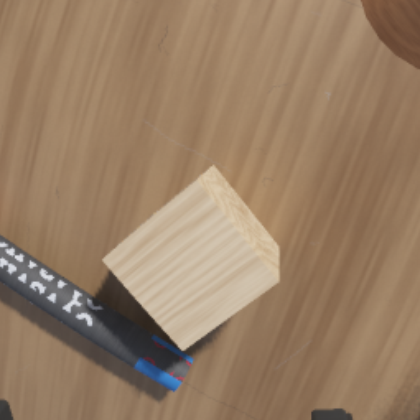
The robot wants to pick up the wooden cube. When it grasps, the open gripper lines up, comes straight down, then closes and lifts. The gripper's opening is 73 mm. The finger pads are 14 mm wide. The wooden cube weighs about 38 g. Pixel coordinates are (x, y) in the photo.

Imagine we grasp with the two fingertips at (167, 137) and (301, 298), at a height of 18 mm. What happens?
It's held firmly, and lifts cleanly.
